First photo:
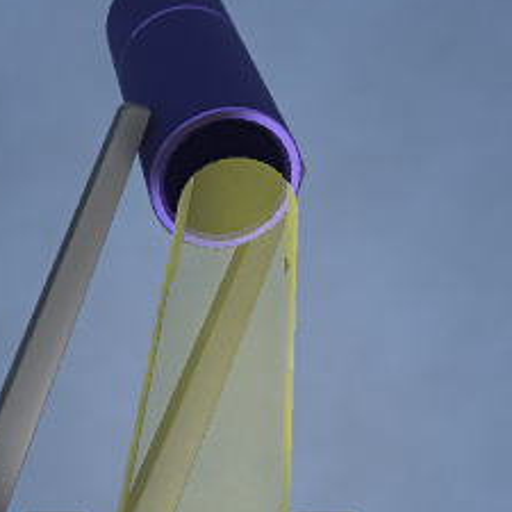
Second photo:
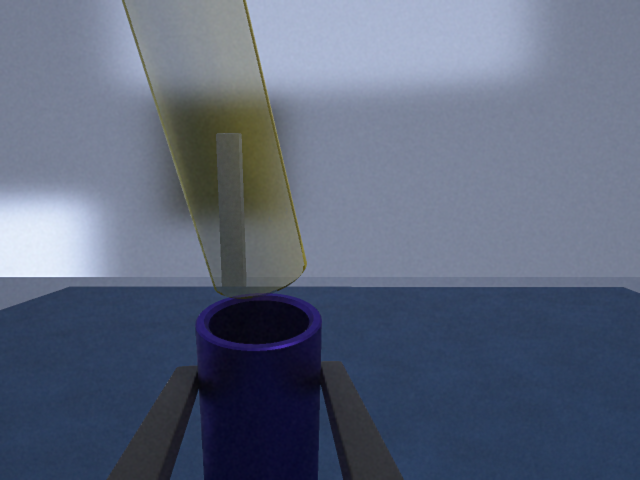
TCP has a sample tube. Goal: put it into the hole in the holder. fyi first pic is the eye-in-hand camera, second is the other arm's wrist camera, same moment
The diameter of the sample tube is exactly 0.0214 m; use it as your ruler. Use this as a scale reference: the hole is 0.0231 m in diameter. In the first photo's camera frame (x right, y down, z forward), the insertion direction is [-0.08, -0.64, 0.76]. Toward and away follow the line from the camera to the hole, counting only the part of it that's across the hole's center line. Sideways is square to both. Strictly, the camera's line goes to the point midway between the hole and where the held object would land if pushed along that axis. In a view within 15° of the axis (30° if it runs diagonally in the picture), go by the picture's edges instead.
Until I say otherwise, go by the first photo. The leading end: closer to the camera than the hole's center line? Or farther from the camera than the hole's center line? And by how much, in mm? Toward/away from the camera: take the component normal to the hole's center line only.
farther, 0.7 mm
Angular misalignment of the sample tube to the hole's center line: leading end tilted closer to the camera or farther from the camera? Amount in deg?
farther, 6°
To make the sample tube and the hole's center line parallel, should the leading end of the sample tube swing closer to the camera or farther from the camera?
closer
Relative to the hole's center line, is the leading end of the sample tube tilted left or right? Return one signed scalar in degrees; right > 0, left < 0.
12
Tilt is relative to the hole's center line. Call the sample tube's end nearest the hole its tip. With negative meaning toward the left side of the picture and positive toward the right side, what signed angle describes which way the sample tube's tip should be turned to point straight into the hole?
-12°
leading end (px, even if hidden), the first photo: x=237, y=210
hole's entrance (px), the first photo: x=225, y=181
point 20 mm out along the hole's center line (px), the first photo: x=246, y=234
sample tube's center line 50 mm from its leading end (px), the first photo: x=219, y=370
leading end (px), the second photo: x=261, y=276
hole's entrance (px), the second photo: x=259, y=317
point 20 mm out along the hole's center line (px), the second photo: x=258, y=233
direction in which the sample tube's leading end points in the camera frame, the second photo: [0.20, 0.91, 0.36]
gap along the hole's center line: 10.2 mm
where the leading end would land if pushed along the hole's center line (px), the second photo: x=262, y=317
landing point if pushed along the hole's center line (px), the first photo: x=227, y=184
